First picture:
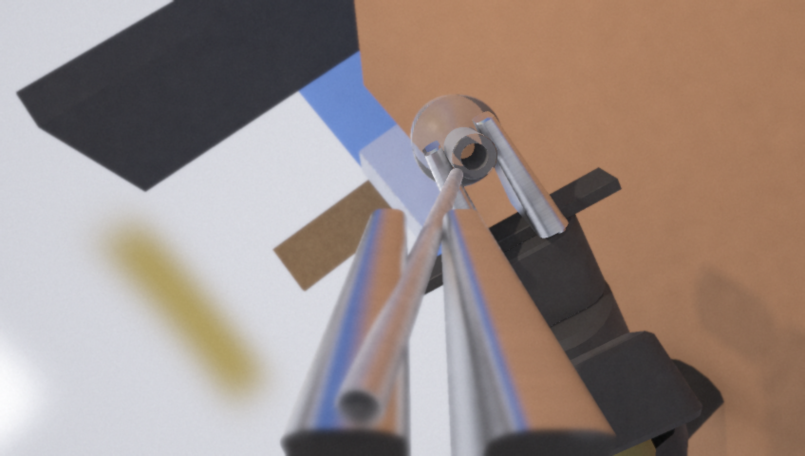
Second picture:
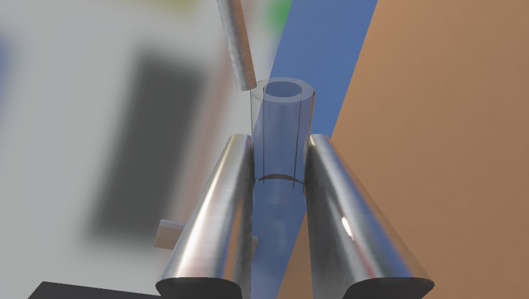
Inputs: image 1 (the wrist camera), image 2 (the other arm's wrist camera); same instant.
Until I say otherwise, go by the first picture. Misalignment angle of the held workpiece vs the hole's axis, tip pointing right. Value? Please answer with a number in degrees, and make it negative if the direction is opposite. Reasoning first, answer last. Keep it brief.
Tip at [456, 175]
50 mm back along its center line: [439, 215]
If it were straight, that would be at [482, 213]
The difference has a component of 41.9 px left
At about 4.39 px/mm, that's 41.9 / 4.39 = 9.5 mm
Its tail end leans asin(9.5 / 50) = 11° that way, so its tip points right
Final answer: 11
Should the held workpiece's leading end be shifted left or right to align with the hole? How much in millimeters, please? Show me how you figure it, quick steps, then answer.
Tip at [456, 175], hole at [474, 157]
Gap along the axis ≈ 1.2 mm
Pushed straight in, it lands at [455, 174]
Its miss has a component of 18.0 px left
Scale that way ≈ 2.97 px/mm
Offset = 18.0 / 2.97 = 6.1 mm
Final answer: 6.1 mm right
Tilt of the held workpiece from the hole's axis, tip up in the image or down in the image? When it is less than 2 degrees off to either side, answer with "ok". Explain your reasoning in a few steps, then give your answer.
Tip at [456, 175]
50 mm back along its center line: [439, 215]
If it were straight, that would be at [482, 213]
The difference has a component of 2.9 px down in the image
At about 4.24 px/mm, that's 2.9 / 4.24 = 0.7 mm
Its tail end leans asin(0.7 / 50) = 1° that way, so its tip points up in the image
Final answer: ok
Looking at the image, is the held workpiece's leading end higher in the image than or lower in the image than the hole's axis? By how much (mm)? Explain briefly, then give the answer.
Tip at [456, 175], hole at [474, 157]
Gap along the axis ≈ 1.2 mm
Pushed straight in, it lands at [455, 174]
Its miss has a component of 17.4 px down in the image
Scale that way ≈ 2.97 px/mm
Offset = 17.4 / 2.97 = 5.9 mm
Final answer: 5.9 mm lower
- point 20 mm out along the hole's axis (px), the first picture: [485, 166]
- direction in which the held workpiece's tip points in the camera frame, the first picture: [0.19, -0.30, 0.93]
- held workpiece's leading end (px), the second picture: [247, 87]
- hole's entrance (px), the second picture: [282, 88]
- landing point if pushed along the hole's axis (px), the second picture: [247, 92]
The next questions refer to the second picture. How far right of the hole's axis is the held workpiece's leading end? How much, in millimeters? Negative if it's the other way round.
-8.2
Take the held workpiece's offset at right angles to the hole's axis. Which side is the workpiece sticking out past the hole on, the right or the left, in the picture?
left
